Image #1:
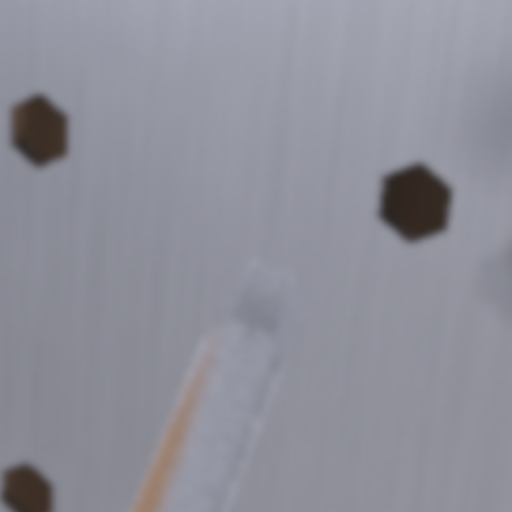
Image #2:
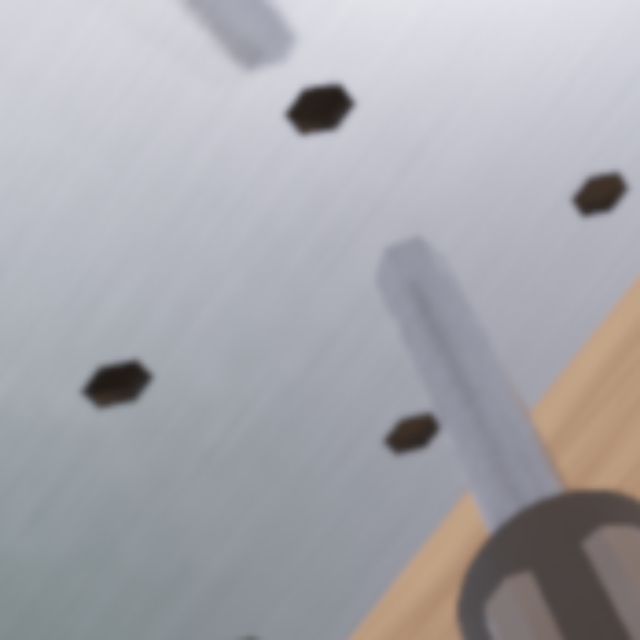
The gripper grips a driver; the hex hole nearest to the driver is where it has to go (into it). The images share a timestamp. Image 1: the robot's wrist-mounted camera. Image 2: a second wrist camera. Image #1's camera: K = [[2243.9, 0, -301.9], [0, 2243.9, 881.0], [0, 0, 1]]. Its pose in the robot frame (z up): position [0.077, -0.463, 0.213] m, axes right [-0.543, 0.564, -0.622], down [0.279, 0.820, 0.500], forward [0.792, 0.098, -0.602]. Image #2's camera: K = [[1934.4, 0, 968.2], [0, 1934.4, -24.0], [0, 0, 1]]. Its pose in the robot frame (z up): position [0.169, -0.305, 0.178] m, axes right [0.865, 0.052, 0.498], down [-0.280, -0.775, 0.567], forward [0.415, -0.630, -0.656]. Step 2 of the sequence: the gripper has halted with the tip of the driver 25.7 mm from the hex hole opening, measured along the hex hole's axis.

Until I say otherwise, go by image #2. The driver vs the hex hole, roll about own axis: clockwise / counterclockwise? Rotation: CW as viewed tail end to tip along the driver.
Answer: Counterclockwise
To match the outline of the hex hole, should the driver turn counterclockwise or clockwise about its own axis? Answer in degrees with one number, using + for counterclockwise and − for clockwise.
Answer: -13
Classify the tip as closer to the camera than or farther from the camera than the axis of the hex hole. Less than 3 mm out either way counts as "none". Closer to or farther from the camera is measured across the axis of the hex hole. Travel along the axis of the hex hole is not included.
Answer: none
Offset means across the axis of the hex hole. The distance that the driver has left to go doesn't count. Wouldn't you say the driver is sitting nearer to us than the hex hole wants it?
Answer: No
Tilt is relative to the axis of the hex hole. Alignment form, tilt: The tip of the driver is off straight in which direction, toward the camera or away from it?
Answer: The tip is off straight by 20° away from the camera.
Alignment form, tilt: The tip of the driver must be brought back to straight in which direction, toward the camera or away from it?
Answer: The tip must be brought back 20° toward the camera.
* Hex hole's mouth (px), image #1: (415, 203)
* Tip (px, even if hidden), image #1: (267, 291)
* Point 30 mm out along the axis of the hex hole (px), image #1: (267, 312)
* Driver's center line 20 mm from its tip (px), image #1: (212, 429)
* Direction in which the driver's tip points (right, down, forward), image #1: [0.38, -0.73, 0.57]
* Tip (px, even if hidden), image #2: (408, 266)
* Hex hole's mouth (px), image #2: (320, 109)
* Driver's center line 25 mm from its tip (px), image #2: (463, 377)
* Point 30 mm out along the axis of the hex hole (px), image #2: (402, 290)
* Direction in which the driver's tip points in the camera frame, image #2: [-0.45, -0.29, 0.85]
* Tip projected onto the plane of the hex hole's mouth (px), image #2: (337, 113)
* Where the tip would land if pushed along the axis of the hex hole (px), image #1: (392, 199)
